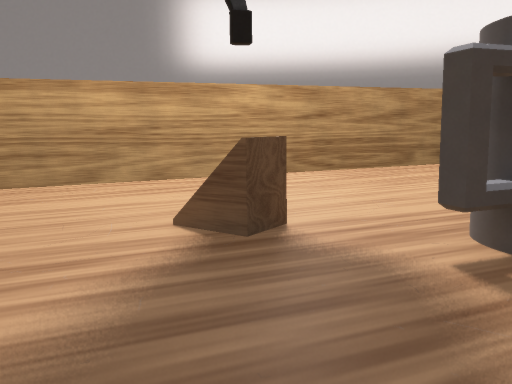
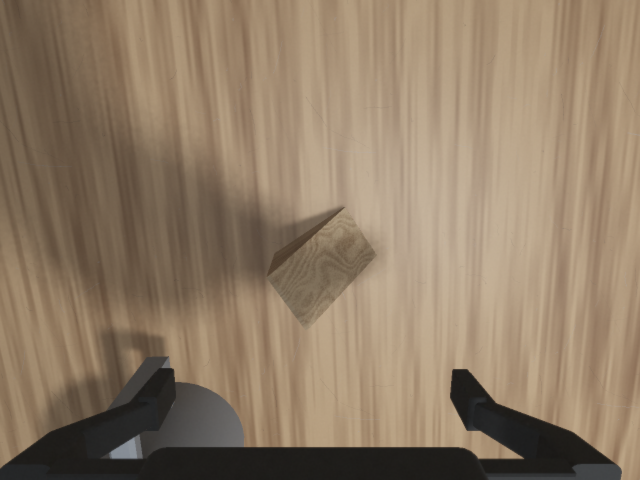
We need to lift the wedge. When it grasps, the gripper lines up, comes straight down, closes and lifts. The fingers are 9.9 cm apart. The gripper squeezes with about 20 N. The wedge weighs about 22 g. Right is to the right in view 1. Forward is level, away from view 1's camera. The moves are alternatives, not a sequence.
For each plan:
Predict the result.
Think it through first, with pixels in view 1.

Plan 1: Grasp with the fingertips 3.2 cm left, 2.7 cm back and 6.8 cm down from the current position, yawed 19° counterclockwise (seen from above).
Open fingertips: (155, 166) and (278, 182)
Their height above the table: 2.8 cm
Way in: clear.
Between the pads: nothing. They close 0.4 cm to the side of it.
Answer: The fingers miss it, and close on air.

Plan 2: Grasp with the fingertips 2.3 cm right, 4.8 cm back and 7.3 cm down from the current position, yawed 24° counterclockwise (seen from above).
Open fingertips: (253, 180) and (471, 203)
Their height above the table: 2.3 cm
Way in: a finger hits the wedge at (260, 147).
Answer: A finger hits the wedge on the way in.
